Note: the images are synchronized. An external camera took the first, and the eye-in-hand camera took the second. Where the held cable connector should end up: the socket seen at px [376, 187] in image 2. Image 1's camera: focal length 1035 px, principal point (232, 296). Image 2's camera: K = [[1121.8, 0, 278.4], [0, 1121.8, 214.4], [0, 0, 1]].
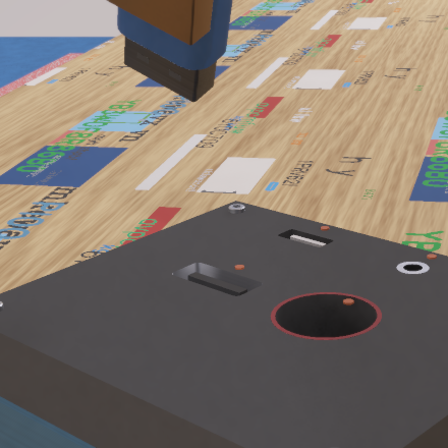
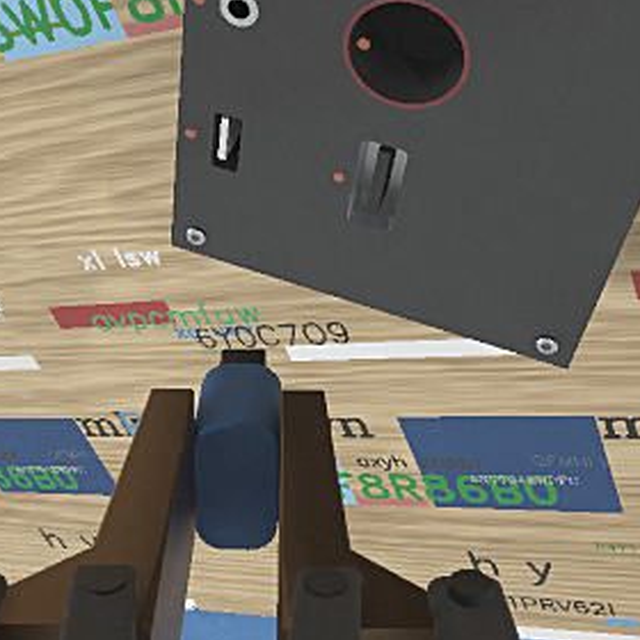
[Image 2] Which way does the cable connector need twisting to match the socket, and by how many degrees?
Clockwise, 10°
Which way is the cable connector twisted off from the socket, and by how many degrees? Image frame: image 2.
Counterclockwise, 10°
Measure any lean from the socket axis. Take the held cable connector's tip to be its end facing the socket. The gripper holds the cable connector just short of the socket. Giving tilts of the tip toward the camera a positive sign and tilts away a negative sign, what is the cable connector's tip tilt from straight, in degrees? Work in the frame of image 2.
-28°
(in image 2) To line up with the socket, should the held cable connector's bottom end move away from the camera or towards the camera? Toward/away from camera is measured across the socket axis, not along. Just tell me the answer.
Towards
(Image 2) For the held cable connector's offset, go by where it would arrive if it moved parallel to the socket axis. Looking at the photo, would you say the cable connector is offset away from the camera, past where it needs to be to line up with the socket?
Yes
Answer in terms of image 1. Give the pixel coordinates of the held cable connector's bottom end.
(168, 74)
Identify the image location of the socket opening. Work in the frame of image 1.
(216, 278)
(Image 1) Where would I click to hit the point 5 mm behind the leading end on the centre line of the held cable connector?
(170, 56)
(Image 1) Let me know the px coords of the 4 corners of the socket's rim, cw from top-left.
(169, 273), (197, 261), (265, 283), (237, 297)
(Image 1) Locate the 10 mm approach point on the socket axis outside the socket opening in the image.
(213, 233)
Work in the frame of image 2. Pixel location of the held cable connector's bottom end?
(244, 399)
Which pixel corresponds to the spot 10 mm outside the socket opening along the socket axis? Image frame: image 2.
(361, 222)
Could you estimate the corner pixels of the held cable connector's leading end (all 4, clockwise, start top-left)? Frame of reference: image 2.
(221, 347), (266, 348), (266, 448), (222, 448)
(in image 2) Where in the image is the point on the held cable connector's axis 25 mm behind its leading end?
(237, 476)
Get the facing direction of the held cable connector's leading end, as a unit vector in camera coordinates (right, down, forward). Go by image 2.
[0.01, -0.30, 0.95]
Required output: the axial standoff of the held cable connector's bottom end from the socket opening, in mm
38.3 mm
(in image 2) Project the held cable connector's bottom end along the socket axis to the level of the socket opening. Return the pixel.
(309, 252)
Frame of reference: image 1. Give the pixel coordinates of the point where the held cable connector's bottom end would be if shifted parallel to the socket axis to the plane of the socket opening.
(181, 242)
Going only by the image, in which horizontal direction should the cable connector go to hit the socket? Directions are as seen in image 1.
Rightward
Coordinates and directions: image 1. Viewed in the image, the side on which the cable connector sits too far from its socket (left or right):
Left
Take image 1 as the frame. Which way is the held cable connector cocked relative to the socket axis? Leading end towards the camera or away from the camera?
Away
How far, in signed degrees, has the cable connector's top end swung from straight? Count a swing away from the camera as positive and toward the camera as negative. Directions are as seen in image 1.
-28°
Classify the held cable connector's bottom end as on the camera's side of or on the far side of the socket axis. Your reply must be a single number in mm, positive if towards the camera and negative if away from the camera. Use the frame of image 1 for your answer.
-22.0
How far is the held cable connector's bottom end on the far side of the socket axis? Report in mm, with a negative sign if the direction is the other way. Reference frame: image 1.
22.0
